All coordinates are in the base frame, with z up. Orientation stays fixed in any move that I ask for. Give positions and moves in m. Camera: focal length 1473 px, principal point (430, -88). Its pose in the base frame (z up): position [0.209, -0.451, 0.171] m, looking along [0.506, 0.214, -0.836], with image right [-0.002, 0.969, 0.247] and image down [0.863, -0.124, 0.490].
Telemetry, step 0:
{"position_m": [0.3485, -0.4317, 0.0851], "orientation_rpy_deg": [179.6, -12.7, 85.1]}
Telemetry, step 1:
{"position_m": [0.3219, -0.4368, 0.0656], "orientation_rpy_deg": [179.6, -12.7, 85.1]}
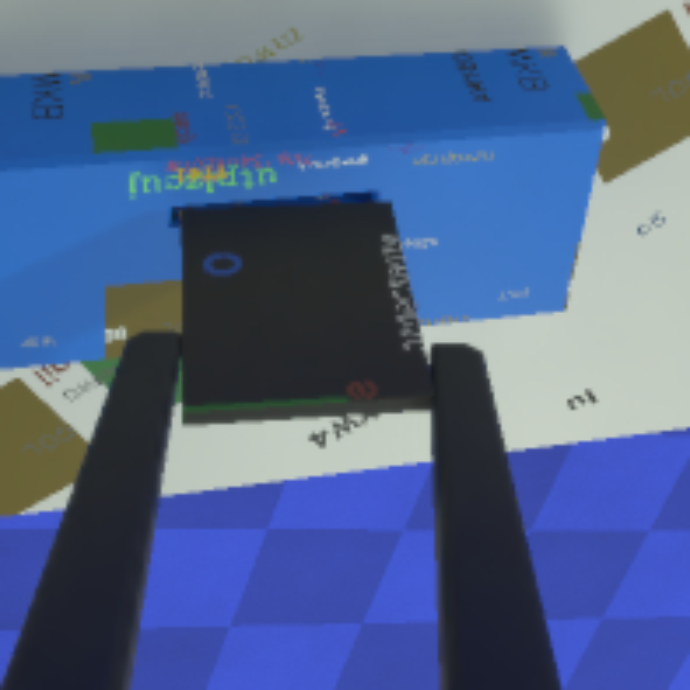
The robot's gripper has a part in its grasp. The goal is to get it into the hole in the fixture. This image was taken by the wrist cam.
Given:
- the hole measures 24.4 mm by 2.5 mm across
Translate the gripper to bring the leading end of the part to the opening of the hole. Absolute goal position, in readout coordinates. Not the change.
[0.3247, -0.4376, 0.0617]

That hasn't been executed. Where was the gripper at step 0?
[0.3485, -0.4317, 0.0851]

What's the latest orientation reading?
[179.6, -12.7, 85.1]

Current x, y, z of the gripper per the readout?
[0.3219, -0.4368, 0.0656]
